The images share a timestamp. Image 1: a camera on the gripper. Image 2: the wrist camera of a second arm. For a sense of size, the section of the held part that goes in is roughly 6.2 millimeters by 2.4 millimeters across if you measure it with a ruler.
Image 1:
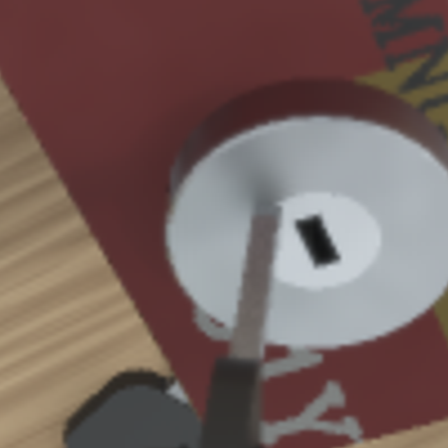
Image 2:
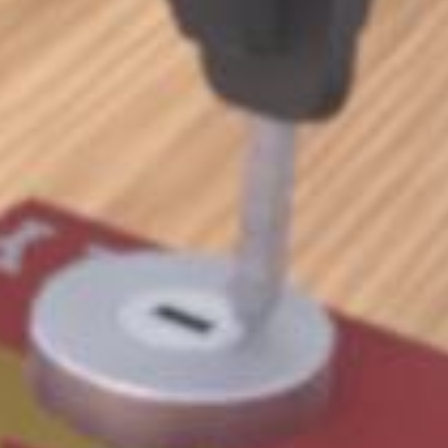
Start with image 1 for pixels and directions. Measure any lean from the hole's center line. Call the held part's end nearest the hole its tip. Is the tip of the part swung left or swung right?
It's swung right.

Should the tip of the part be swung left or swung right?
It should be swung left.

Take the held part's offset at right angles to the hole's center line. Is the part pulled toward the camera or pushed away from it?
pulled

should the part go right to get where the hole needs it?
yes

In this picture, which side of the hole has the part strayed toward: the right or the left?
It has strayed toward the left.

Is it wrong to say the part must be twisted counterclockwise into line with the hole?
No

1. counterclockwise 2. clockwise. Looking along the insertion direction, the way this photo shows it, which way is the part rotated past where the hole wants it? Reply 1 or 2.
2

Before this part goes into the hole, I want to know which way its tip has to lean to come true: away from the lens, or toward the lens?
Away from the lens

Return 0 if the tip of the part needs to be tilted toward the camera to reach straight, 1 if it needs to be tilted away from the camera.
1

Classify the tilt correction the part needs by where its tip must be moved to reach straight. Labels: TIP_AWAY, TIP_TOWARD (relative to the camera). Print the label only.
TIP_AWAY
